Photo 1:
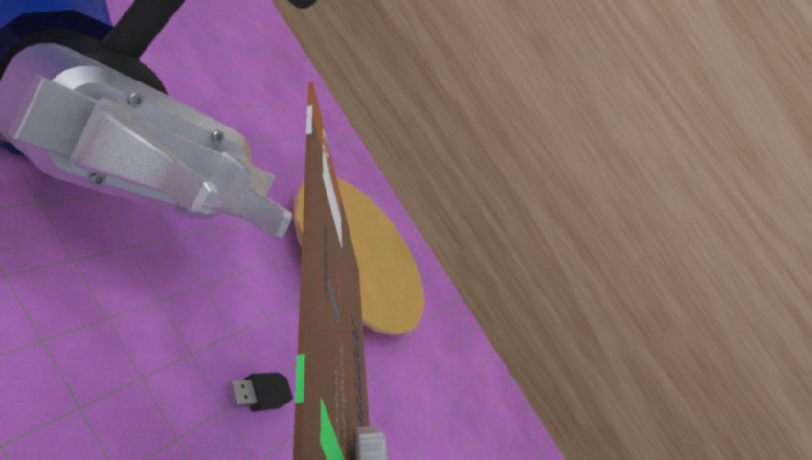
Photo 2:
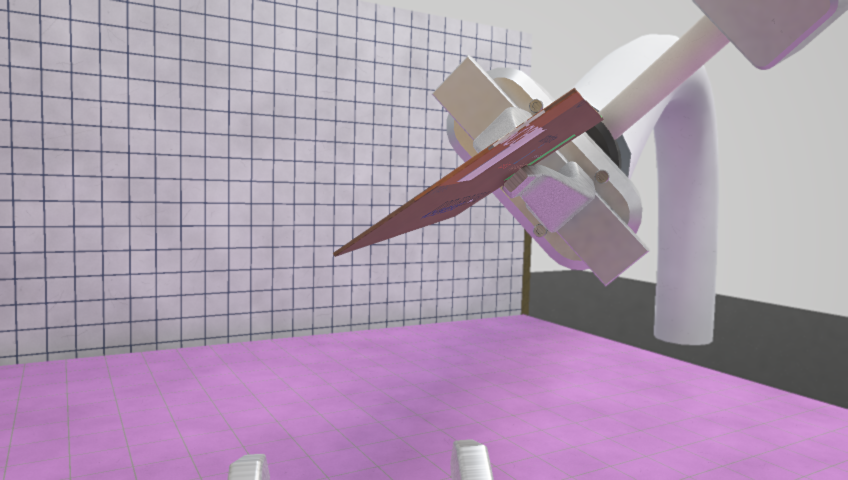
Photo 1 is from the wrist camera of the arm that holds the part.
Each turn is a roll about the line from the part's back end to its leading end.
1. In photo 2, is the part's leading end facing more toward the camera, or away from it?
toward
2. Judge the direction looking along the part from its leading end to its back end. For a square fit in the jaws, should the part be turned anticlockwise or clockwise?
anticlockwise
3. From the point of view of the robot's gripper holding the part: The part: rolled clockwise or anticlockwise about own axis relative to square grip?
anticlockwise
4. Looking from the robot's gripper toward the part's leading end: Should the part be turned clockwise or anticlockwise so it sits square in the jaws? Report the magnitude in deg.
clockwise, 9.8 degrees
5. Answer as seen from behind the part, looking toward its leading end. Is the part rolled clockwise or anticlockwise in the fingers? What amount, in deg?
anticlockwise, 9.8 degrees
